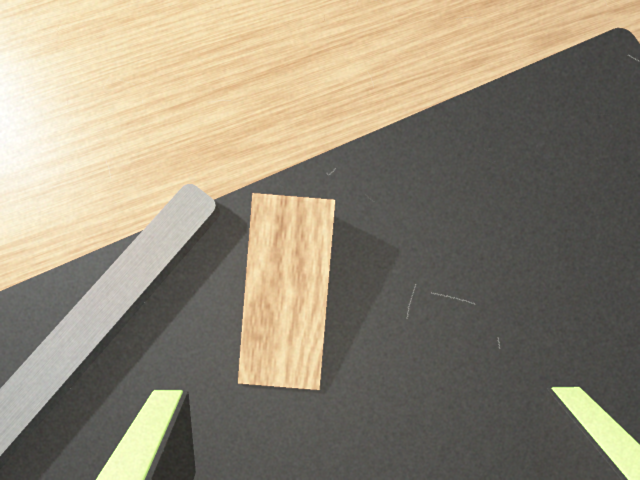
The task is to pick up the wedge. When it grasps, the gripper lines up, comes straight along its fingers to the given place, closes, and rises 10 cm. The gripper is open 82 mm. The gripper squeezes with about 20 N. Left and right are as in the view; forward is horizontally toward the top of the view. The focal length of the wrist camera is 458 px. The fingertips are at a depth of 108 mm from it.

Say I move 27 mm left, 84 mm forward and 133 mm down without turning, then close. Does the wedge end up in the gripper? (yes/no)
yes

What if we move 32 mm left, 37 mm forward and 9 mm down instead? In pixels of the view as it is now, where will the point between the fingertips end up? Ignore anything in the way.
(243, 281)

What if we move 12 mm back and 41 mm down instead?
(352, 449)

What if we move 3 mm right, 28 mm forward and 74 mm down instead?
(351, 324)

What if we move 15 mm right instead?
(430, 430)
